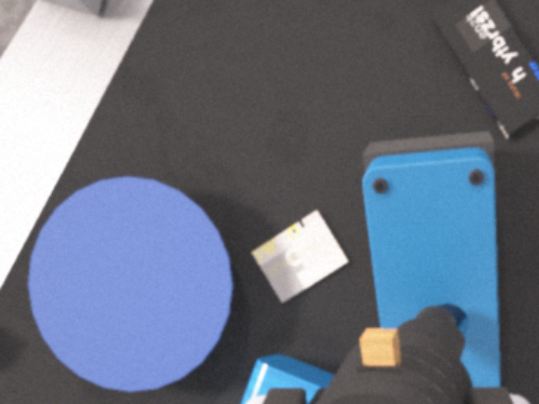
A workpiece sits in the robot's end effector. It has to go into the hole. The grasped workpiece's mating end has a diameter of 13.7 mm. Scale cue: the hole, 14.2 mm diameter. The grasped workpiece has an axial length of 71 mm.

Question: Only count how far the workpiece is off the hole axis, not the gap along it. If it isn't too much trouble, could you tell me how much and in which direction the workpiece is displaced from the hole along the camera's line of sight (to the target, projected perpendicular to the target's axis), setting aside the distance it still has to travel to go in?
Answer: 3.5 mm toward the camera
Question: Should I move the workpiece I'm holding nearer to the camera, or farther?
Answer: I should move it farther.
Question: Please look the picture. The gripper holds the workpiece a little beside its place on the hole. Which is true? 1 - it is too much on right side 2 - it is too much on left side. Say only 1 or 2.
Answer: 2
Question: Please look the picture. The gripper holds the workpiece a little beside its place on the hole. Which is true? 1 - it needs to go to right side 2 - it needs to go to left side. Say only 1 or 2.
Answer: 1
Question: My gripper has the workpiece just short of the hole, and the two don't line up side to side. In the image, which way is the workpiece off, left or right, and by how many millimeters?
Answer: Left, 3.8 mm
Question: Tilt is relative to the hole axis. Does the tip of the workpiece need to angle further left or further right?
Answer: Further left
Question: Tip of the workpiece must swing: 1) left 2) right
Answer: 1
